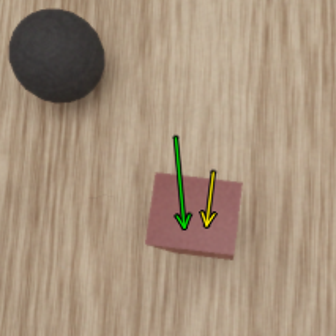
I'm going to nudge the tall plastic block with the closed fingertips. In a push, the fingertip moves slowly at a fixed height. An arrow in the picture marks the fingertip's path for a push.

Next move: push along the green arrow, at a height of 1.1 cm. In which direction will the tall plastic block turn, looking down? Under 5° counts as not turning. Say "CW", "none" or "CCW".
CCW
